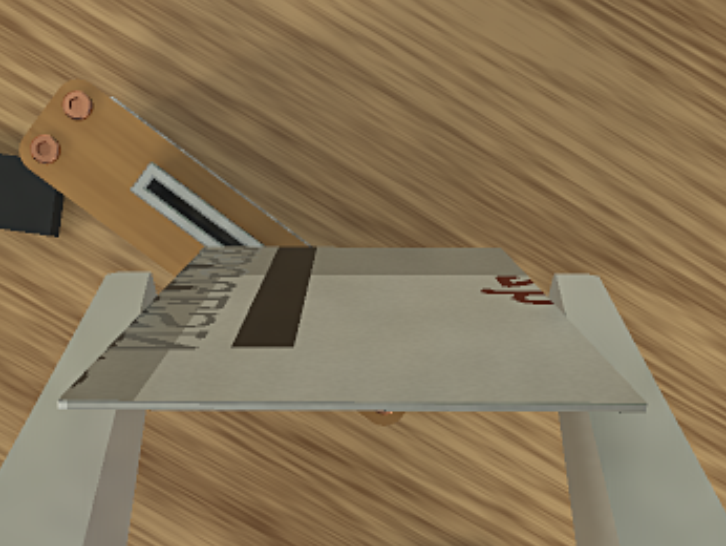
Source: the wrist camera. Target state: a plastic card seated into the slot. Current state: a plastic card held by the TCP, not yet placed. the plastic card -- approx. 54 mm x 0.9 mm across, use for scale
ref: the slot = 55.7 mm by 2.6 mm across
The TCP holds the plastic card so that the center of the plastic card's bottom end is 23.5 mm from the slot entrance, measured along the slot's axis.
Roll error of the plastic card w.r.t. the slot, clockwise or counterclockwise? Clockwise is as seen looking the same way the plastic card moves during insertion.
counterclockwise
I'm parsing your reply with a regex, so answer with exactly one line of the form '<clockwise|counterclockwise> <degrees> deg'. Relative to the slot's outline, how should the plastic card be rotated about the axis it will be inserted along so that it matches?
clockwise 37 deg
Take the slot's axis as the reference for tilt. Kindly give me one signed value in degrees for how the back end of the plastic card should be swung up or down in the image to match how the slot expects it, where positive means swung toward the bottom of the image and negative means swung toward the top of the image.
-11°
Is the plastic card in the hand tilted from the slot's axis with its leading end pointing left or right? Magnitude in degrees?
2° right
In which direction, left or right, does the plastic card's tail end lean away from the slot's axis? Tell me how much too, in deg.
2° left
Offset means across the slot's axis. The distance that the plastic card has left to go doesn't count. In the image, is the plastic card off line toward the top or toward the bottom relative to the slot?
Toward the top
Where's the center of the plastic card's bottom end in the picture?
(352, 249)
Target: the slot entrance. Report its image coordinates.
(258, 264)
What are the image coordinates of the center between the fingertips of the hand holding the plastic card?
(352, 289)
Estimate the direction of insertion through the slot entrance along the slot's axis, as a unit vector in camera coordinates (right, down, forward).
[-0.04, -0.05, 1.00]
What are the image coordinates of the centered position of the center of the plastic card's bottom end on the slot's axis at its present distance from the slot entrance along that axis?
(250, 263)
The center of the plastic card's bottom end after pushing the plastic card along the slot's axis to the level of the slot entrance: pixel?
(348, 252)
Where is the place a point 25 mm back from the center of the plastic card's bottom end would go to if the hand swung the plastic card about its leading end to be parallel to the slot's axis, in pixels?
(359, 246)
